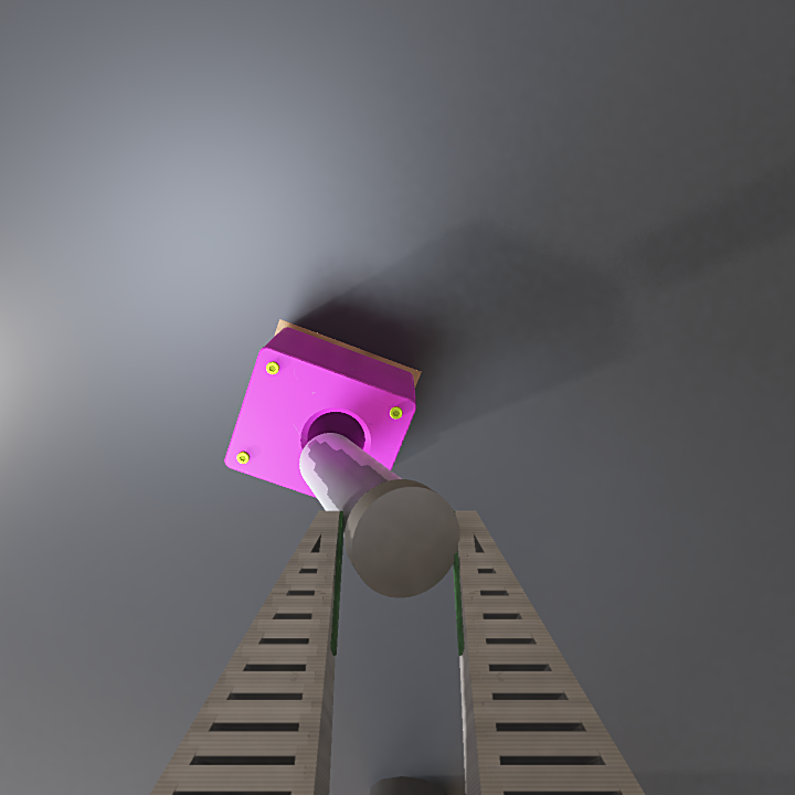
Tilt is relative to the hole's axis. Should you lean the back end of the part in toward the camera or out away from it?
away
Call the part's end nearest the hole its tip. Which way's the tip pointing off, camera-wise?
Away from the camera.
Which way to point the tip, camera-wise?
Toward the camera.
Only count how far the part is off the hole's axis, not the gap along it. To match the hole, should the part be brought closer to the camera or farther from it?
Closer
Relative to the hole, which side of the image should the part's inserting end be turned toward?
Right
